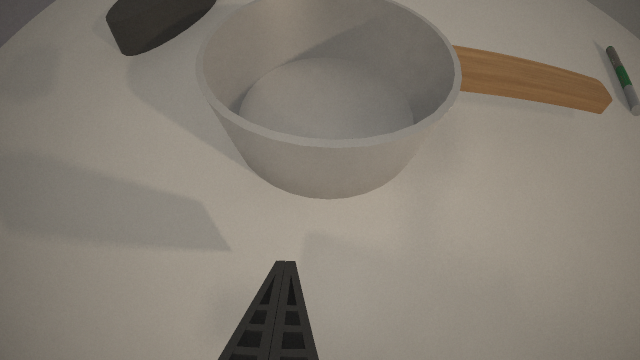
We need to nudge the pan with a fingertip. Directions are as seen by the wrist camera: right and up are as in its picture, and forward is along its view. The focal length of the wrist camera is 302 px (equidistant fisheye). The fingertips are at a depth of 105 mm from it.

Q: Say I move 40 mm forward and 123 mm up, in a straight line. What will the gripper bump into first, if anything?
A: The pan

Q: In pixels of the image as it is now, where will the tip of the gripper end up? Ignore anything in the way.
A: (297, 16)

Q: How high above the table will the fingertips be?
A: 52 mm
